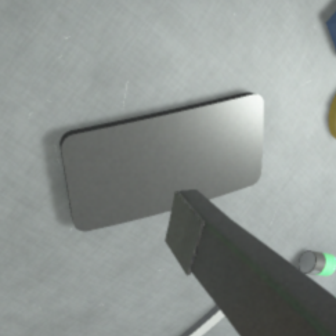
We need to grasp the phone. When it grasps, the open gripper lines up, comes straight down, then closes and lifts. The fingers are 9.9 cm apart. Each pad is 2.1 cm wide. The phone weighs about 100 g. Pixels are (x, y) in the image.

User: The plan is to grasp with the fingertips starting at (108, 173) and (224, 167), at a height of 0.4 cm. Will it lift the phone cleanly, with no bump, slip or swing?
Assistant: No
